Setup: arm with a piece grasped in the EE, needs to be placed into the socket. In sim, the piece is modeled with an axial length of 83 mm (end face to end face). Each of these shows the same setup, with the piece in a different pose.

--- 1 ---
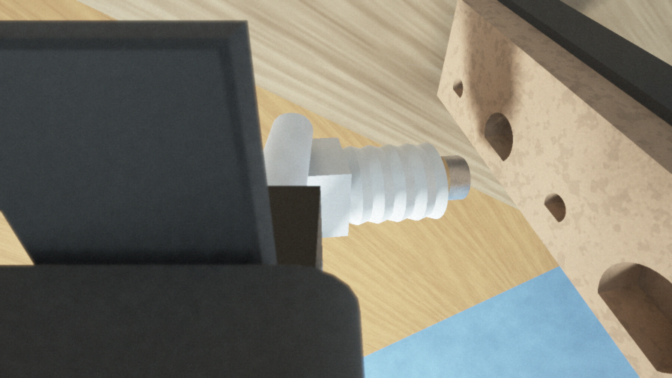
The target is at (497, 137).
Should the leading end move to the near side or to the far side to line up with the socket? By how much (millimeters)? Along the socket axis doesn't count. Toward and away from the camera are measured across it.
7.0 mm to the near side
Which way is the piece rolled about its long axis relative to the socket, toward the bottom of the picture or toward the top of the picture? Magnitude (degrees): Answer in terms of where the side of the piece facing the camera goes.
12° up
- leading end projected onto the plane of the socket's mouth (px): (491, 173)

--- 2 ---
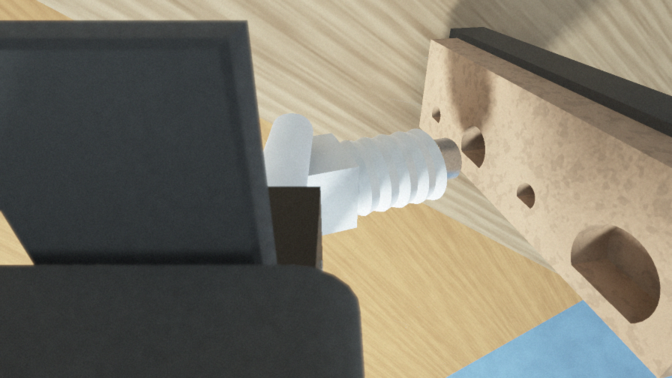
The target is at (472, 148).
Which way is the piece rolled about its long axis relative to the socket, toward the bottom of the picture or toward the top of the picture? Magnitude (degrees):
0°
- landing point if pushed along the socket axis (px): (473, 156)

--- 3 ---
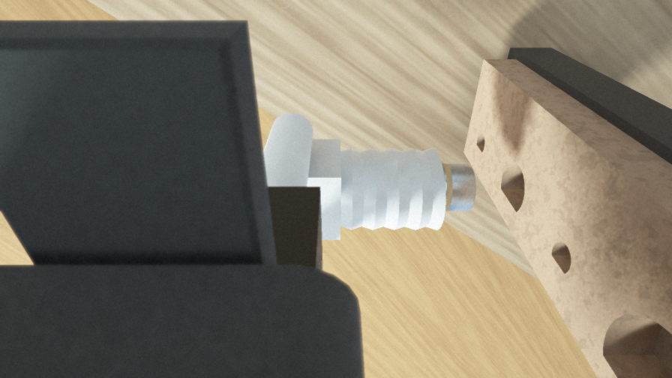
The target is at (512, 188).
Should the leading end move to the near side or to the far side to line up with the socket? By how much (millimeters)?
0.0 mm
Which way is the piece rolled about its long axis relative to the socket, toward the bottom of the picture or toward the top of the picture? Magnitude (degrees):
0°
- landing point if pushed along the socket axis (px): (512, 188)

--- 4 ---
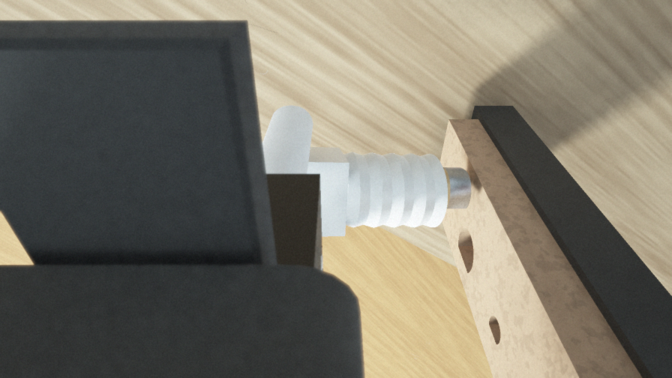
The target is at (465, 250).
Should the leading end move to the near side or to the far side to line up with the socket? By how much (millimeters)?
11.4 mm to the far side
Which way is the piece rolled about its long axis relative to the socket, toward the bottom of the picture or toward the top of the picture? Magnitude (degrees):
22° up
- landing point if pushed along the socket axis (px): (474, 190)

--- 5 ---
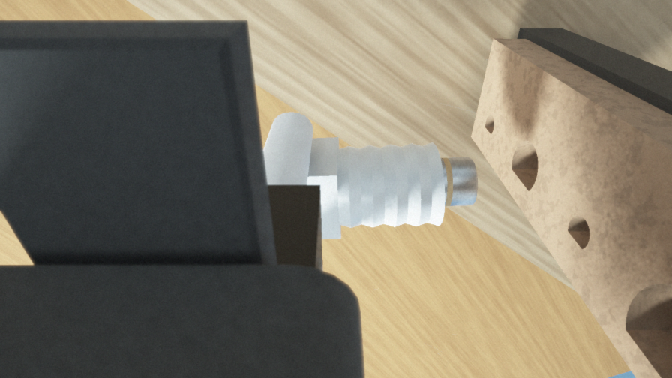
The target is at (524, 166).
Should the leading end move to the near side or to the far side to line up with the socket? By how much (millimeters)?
0.1 mm to the near side
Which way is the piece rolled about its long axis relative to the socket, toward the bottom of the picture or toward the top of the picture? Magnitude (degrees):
0°
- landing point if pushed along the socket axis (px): (523, 182)

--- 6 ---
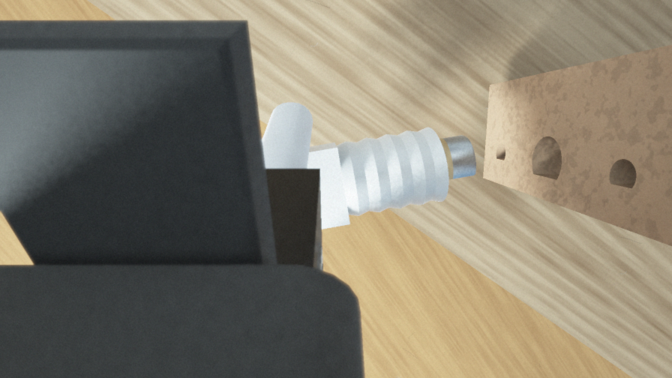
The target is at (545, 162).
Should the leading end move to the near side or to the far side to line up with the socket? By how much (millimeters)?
1.5 mm to the near side
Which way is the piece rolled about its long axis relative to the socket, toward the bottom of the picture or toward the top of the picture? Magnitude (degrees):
0°
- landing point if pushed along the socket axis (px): (543, 158)

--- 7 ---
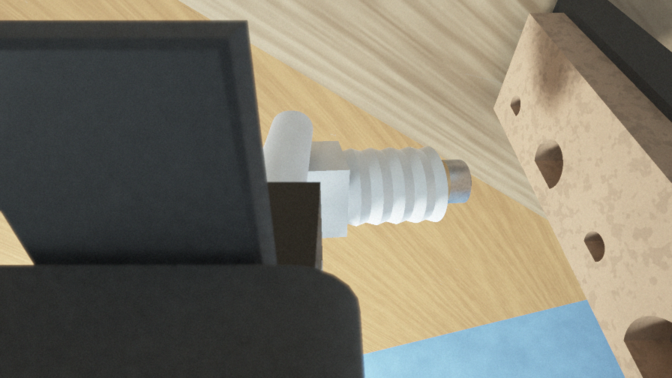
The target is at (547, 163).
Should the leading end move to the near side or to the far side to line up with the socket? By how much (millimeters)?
7.1 mm to the near side
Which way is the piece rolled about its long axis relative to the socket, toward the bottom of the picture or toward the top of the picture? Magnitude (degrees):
20° up
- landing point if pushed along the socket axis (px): (536, 181)
